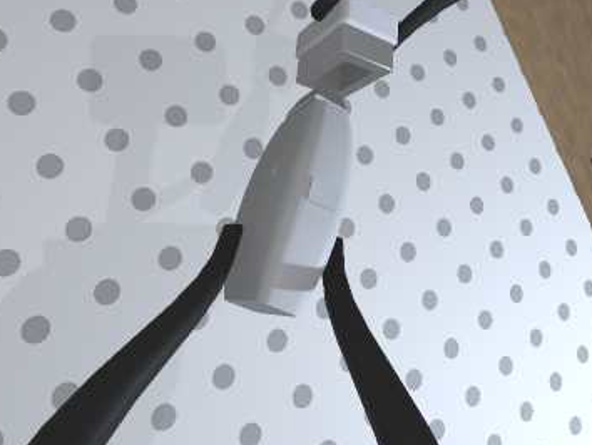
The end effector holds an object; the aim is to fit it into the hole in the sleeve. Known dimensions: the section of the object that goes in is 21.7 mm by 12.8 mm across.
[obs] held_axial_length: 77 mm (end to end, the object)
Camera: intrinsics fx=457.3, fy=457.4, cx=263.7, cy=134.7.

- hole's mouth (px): (341, 77)
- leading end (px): (319, 97)
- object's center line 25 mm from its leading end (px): (302, 155)
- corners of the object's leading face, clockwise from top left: (299, 99), (320, 83), (341, 95), (319, 109)
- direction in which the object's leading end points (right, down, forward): [0.29, -0.86, 0.43]
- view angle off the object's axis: 58°
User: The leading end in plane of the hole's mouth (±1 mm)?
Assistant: no
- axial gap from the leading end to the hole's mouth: 12.6 mm
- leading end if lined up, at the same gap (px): (339, 106)
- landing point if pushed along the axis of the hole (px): (322, 67)
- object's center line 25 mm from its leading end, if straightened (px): (314, 160)
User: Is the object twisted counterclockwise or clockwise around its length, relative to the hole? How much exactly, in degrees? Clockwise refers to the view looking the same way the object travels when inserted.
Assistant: counterclockwise, 3°
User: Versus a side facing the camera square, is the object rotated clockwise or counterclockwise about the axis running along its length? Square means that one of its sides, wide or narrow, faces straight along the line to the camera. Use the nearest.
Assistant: clockwise
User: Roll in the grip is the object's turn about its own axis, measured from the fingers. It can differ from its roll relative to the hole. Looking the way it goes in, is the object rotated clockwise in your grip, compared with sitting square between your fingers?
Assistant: Yes
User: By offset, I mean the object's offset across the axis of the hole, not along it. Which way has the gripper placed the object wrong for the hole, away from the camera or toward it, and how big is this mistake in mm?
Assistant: Toward the camera, 6.9 mm.
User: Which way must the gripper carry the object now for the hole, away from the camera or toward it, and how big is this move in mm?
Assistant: Away from the camera, 6.9 mm.
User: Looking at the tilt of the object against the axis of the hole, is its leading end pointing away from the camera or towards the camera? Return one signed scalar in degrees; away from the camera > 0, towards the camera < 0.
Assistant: 7
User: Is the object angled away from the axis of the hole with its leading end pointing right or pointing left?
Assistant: right
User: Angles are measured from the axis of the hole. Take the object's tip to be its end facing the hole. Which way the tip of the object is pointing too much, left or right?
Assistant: It points too much to the right.
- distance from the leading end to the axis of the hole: 10.4 mm
